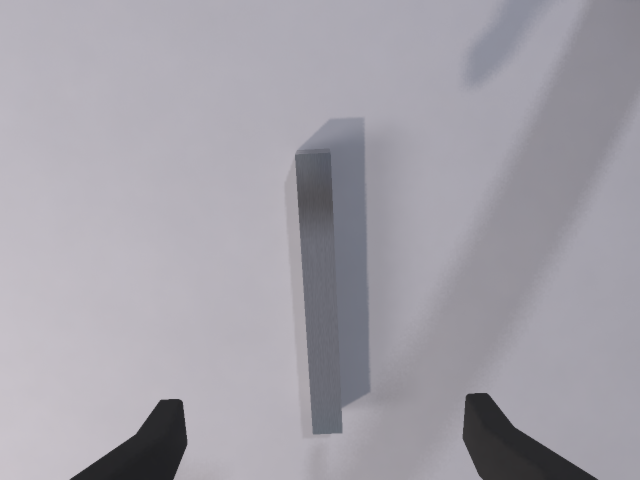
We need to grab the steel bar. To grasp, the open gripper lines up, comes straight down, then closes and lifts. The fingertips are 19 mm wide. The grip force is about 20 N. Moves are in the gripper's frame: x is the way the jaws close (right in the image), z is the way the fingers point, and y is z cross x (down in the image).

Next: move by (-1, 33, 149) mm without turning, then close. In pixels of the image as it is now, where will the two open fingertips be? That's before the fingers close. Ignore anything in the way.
(250, 317) and (390, 314)

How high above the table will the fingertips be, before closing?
16 mm

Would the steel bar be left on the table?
No.

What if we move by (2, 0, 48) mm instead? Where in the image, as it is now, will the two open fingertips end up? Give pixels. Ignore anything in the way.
(221, 349) and (435, 345)

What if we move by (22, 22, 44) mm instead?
(269, 399) and (481, 395)

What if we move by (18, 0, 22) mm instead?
(248, 384) and (494, 379)

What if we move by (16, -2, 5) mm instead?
(235, 408) and (506, 402)

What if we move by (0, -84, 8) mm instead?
(164, 164) and (474, 158)

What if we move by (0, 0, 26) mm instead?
(203, 378) and (443, 374)

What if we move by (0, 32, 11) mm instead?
(202, 475) and (449, 471)
